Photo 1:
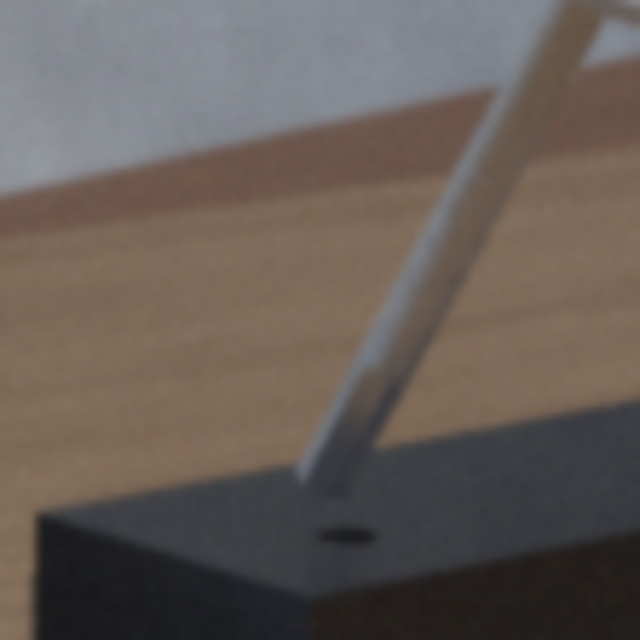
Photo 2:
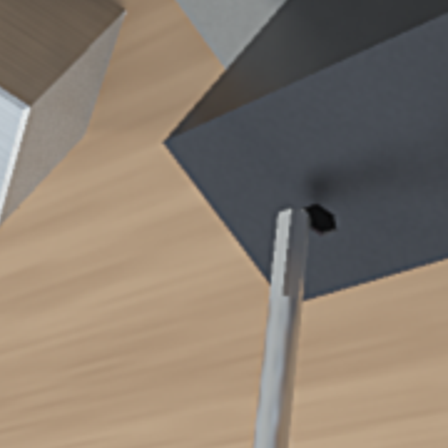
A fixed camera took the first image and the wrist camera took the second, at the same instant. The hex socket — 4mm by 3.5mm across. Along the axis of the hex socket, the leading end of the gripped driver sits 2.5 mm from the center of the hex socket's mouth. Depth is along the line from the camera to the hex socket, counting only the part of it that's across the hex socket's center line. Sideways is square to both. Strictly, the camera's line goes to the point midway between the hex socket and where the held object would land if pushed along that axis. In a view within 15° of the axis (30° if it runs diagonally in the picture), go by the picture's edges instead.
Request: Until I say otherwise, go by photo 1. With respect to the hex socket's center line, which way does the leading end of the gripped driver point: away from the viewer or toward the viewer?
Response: away

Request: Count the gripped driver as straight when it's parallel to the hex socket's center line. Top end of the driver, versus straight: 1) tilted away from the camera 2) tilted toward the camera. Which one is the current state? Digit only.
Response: 2

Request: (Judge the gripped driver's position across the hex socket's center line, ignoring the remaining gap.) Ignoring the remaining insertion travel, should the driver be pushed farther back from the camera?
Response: No.

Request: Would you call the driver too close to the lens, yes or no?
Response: No

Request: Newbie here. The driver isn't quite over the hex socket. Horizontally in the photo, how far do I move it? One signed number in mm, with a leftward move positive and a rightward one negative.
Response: -1.9 mm

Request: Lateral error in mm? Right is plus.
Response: -1.9 mm
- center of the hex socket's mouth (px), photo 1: [348, 535]
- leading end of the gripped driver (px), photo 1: [320, 486]
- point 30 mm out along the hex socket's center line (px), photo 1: [373, 48]
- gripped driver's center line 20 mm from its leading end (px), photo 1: [454, 236]
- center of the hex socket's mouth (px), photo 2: [319, 219]
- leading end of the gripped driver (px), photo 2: [294, 214]
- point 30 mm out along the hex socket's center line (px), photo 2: [182, 411]
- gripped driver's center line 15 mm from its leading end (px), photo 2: [280, 348]
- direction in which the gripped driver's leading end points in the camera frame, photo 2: [0.12, -0.93, 0.35]
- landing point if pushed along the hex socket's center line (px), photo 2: [305, 200]
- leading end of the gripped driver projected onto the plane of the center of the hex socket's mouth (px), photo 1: [318, 526]

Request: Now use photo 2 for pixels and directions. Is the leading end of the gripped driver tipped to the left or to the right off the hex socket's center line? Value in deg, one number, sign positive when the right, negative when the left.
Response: -27

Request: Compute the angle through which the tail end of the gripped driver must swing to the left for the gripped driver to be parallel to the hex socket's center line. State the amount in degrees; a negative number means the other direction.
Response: +27
